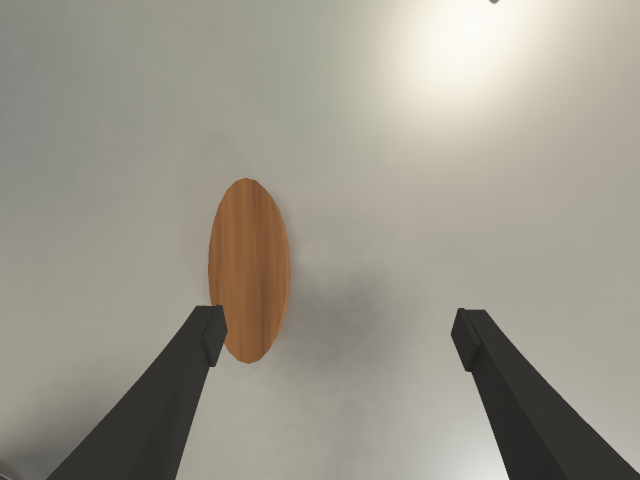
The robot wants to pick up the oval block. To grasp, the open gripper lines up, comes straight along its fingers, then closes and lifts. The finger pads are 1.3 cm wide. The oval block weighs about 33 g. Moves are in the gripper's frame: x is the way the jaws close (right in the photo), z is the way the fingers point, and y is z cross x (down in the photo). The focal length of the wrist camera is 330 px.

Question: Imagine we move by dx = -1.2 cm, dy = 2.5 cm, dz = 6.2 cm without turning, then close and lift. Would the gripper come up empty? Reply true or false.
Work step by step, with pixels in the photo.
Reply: Open fingertips: (241, 268) and (385, 269)
Their height above the table: 0.5 cm
Way in: a finger hits the oval block at (232, 300).
Answer: true

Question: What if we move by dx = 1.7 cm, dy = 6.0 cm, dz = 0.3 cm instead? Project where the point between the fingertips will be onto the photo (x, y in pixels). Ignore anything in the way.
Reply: (373, 410)

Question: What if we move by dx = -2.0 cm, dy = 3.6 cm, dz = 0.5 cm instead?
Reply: (290, 371)

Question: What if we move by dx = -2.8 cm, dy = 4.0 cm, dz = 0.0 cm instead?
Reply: (269, 387)

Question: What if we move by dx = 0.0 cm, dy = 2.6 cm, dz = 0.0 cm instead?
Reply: (337, 366)

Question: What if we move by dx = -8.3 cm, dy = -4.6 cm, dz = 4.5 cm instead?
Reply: (132, 151)

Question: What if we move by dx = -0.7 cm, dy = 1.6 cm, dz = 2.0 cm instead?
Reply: (320, 311)

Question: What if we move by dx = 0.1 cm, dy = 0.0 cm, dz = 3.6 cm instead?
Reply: (339, 259)
